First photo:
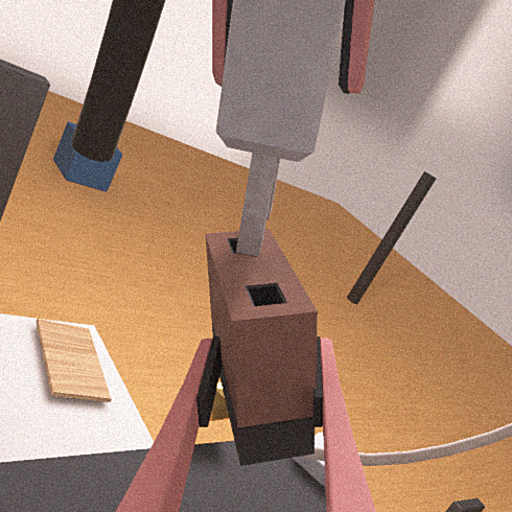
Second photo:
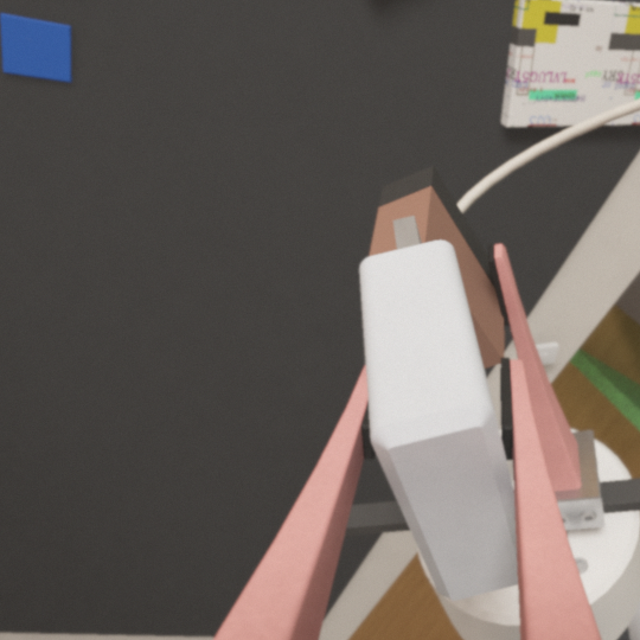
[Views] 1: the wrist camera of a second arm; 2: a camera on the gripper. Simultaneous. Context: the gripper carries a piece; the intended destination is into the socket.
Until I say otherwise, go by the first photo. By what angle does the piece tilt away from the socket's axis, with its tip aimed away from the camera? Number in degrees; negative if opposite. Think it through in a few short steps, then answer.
If it were straight, the piece would be seen about 70° from end-on
It's seen about 71° from end-on
Its rear end leans 71 - 70 = 1° farther from the camera, so its tip points closer to the camera
=> -1

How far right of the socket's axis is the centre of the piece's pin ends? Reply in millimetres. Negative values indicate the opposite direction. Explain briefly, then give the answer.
Tip at [255, 231], socket at [253, 267]
Gap along the axis ≈ 1.7 mm
Pushed straight in, it lands at [255, 239]
Its miss has a component of 2.5 px right
Scale that way ≈ 5.41 px/mm
Offset = 2.5 / 5.41 = 0.5 mm
=> 0.5

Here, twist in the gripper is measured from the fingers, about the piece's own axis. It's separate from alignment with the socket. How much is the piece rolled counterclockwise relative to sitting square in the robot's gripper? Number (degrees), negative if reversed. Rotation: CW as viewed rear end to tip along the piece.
10

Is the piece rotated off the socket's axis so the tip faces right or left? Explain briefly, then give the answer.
Tip at [255, 231]
30 mm back along its center line: [283, 68]
If it were straight, that would be at [249, 64]
The difference has a component of 33.8 px right
At about 5.84 px/mm, that's 33.8 / 5.84 = 5.8 mm
Its rear end leans asin(5.8 / 30) = 11° that way, so its tip points left
=> left

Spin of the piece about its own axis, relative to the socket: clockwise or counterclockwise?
clockwise

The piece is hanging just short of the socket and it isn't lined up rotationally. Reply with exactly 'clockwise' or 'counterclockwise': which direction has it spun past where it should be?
clockwise

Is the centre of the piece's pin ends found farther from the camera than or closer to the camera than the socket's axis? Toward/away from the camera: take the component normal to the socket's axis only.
farther
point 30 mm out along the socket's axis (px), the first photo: [247, 86]
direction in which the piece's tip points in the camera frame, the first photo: [-0.20, 0.88, 0.43]
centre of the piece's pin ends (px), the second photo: [420, 276]
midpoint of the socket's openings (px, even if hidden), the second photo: [440, 317]
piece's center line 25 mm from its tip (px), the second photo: [436, 362]
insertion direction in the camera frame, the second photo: [0.01, -0.71, 0.70]
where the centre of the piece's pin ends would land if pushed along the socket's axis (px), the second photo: [421, 270]
